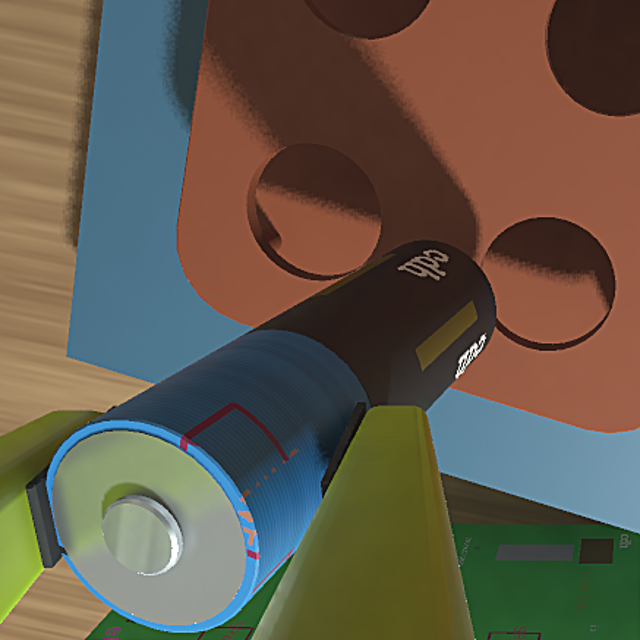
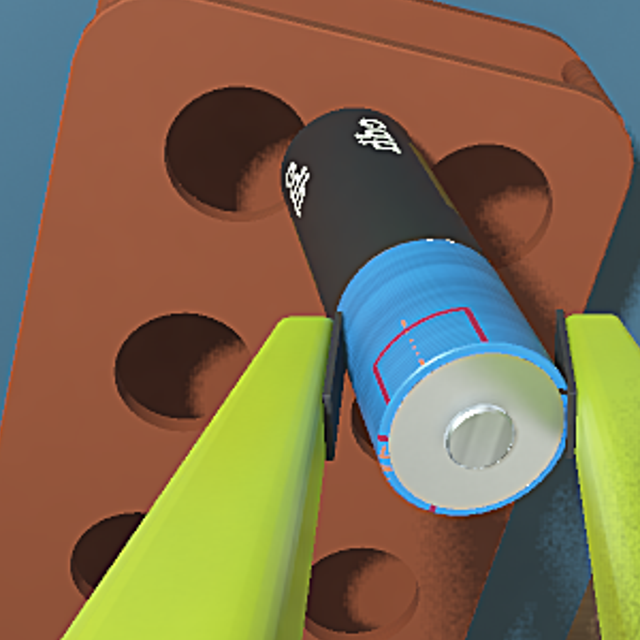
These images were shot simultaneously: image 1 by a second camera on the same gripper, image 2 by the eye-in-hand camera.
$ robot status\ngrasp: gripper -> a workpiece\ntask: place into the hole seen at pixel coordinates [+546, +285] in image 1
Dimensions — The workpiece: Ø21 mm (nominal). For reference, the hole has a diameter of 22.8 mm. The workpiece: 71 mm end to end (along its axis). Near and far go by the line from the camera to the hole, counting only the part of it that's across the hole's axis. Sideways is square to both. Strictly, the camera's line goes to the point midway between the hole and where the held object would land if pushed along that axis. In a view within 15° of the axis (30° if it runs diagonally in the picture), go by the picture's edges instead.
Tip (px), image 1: (432, 305)
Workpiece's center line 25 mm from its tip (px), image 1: (365, 358)
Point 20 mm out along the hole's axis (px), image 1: (532, 322)
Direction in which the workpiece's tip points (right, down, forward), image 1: [0.24, -0.32, 0.92]
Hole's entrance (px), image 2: (238, 155)
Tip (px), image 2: (349, 172)
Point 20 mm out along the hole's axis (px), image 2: (235, 209)
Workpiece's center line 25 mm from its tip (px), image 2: (385, 244)
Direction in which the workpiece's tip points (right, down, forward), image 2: [-0.26, -0.38, 0.89]
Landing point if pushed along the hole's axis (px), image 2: (346, 146)
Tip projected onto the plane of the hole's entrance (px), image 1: (446, 287)
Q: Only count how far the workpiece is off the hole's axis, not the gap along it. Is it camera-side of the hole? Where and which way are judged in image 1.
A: No.
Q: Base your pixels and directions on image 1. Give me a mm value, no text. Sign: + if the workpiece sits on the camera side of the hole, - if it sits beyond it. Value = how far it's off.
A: -9
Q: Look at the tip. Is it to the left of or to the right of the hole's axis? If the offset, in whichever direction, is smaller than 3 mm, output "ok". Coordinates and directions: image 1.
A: Left
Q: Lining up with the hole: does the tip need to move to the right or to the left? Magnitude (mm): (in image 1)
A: Right, 14 mm
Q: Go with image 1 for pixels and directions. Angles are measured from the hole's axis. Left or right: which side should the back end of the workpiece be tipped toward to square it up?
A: Right
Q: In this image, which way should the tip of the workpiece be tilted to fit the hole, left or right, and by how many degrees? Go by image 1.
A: Left, 7 degrees
